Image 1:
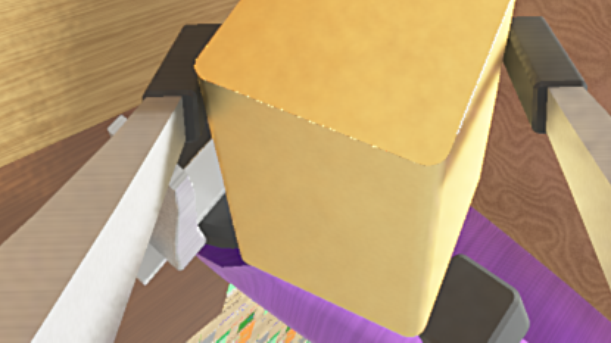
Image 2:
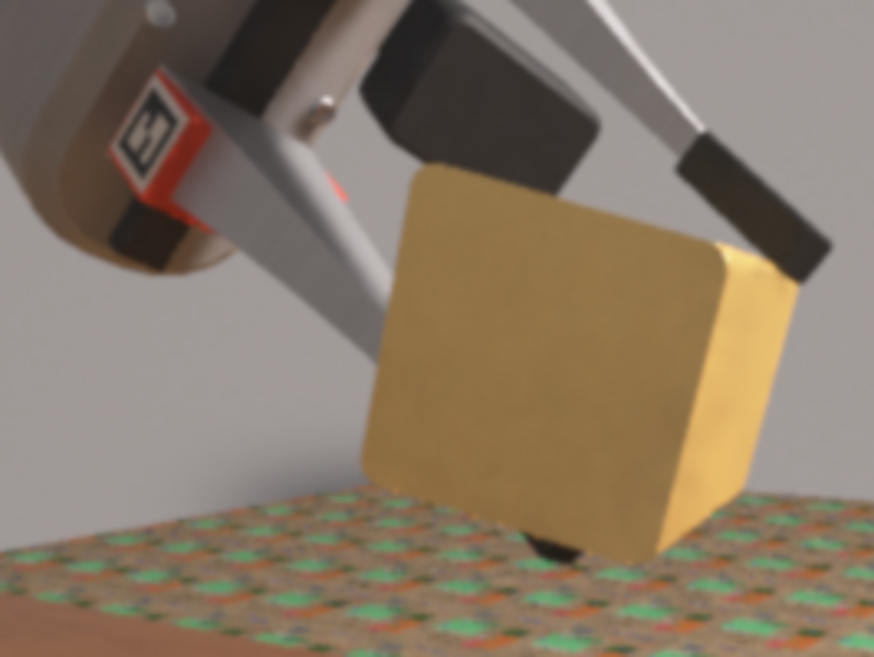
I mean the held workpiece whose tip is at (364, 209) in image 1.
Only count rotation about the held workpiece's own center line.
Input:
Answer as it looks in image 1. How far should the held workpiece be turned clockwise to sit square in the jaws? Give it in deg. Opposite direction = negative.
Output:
-25

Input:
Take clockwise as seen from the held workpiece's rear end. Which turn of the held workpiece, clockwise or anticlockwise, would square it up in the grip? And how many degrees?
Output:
25° anticlockwise

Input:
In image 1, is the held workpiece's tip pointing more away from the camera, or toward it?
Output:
away

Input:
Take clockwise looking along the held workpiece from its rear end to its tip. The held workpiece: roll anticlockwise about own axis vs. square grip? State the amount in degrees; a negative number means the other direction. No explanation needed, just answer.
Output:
-25

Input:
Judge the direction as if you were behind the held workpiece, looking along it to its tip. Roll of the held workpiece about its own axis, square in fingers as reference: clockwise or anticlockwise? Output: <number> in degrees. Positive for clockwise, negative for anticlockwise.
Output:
25
